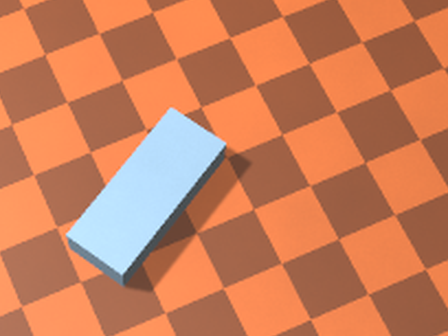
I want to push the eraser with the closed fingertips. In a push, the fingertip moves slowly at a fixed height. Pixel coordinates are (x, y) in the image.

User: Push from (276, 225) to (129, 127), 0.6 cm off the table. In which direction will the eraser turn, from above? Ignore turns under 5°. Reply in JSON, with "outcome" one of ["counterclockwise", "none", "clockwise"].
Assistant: {"outcome": "counterclockwise"}
